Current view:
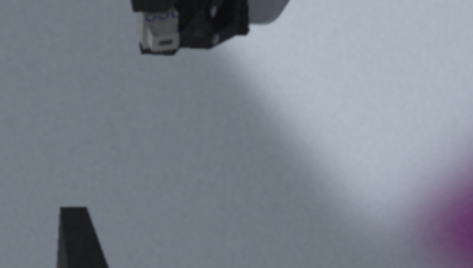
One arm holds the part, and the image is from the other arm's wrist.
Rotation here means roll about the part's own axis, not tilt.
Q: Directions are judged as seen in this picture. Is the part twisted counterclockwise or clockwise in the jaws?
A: Clockwise
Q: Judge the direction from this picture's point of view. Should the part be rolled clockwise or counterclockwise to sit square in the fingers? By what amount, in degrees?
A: 10° counterclockwise
